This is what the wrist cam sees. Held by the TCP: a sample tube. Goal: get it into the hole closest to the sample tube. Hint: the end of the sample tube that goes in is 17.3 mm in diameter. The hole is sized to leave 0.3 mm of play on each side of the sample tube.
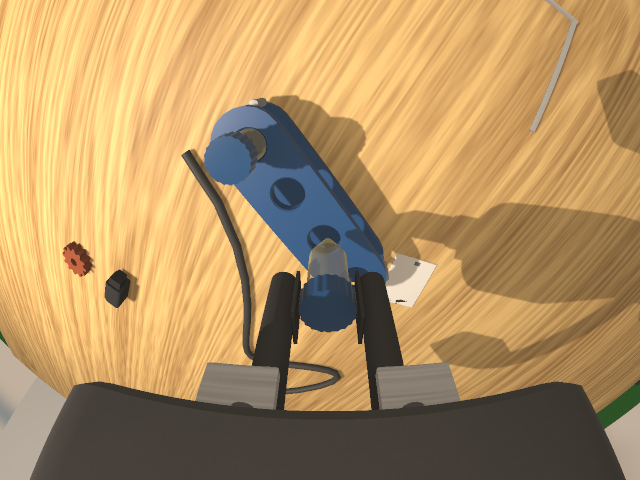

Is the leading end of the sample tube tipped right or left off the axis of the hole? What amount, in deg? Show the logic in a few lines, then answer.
Leading end at (327, 241)
50 mm back along its center line: (327, 311)
If it were straight, that would be at (316, 311)
The difference has a component of 11.3 px right
At about 2.74 px/mm, that's 11.3 / 2.74 = 4.1 mm
Its rear end leans asin(4.1 / 50) = 5° that way, so its leading end points left
Final answer: Left, 5°

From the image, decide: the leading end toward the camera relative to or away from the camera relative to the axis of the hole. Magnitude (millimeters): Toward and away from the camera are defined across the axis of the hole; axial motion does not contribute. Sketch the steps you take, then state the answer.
Leading end at (327, 241), hole at (324, 240)
Gap along the axis ≈ 11.8 mm
Pushed straight in, it lands at (329, 230)
Its miss has a component of 10.4 px toward the camera
Scale that way ≈ 1.61 px/mm
Offset = 10.4 / 1.61 = 6.5 mm
Final answer: Toward, 6.5 mm

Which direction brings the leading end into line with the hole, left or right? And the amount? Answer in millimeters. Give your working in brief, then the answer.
Leading end at (327, 241), hole at (324, 240)
Gap along the axis ≈ 11.8 mm
Pushed straight in, it lands at (329, 230)
Its miss has a component of 3.6 px right
Scale that way ≈ 1.85 px/mm
Offset = 3.6 / 1.85 = 1.9 mm
Final answer: Left, 1.9 mm

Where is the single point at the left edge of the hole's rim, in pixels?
(308, 237)

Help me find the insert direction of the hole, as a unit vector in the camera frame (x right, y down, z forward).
[0.08, -0.51, 0.85]

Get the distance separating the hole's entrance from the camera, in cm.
16.4 cm

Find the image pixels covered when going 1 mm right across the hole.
1.8

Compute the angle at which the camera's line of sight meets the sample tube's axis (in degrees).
31°

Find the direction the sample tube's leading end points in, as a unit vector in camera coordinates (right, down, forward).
[0.00, -0.52, 0.86]
